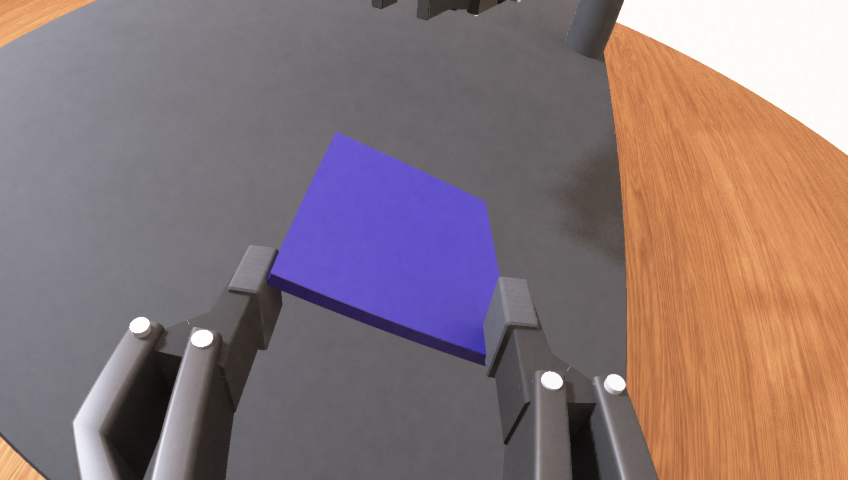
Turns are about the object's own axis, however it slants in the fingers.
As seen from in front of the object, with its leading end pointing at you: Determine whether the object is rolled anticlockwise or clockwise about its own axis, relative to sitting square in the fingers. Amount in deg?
Anticlockwise, 19°
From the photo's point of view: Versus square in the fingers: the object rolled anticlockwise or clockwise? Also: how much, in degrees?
Clockwise, 19°
